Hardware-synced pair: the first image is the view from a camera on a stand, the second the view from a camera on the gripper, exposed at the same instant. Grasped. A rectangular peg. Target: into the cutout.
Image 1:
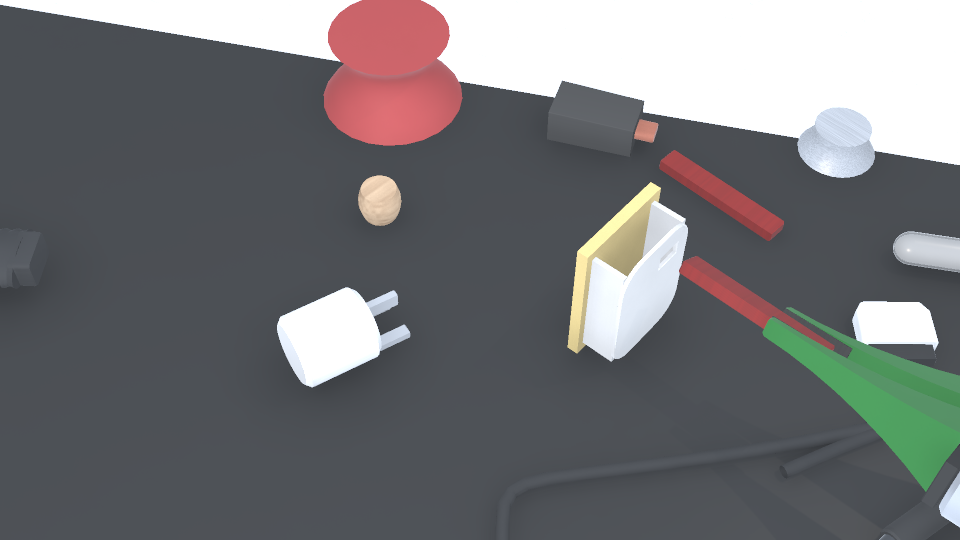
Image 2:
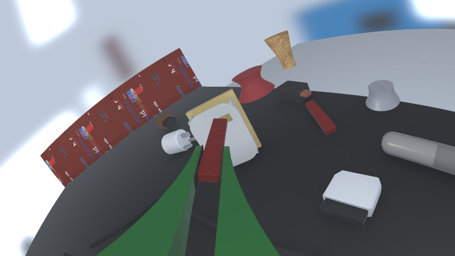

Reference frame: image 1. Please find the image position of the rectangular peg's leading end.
(686, 263)
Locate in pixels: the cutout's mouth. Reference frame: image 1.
(668, 255)
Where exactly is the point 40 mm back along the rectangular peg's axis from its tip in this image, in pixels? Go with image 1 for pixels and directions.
(752, 306)
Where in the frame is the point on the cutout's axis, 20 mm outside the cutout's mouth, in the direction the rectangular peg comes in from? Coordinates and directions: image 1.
(701, 276)
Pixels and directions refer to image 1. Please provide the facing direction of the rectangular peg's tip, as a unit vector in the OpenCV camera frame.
[-0.73, -0.53, 0.44]
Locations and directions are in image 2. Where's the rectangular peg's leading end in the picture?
(220, 121)
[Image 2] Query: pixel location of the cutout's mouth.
(224, 119)
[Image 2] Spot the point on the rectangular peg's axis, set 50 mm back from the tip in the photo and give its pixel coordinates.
(214, 149)
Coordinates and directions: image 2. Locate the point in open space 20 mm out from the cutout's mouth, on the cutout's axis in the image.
(223, 128)
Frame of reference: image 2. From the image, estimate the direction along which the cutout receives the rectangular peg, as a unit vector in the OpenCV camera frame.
[0.02, -0.44, 0.90]
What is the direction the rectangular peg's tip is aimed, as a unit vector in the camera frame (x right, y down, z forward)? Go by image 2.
[0.06, -0.45, 0.89]
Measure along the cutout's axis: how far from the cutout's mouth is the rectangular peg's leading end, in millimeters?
11.5 mm
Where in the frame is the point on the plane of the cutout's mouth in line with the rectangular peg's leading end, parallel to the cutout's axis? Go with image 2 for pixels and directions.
(221, 116)
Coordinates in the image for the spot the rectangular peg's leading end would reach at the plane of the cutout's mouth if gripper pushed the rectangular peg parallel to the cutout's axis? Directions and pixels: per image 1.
(667, 251)
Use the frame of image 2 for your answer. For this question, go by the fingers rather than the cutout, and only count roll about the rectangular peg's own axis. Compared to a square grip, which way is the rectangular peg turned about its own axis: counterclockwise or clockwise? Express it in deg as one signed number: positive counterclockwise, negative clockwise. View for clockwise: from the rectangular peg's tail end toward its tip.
0.0
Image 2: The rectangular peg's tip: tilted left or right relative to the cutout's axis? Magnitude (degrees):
Right, 2.1°
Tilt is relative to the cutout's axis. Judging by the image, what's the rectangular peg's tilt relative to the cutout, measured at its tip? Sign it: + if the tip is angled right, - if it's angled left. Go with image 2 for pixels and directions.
2.1°
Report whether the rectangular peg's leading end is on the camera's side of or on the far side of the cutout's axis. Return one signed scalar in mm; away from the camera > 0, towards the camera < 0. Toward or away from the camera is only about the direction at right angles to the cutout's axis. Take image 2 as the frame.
-3.0
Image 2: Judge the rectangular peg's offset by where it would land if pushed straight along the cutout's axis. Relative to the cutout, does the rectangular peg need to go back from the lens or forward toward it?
Back from the lens, 3.0 mm.
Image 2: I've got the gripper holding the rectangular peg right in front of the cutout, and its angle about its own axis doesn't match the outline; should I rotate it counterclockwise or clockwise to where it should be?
Rotate it 28.0° counterclockwise.
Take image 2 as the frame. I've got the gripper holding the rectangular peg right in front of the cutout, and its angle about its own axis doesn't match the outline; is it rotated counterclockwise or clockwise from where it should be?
It's rotated 28.0° clockwise from where it should be.
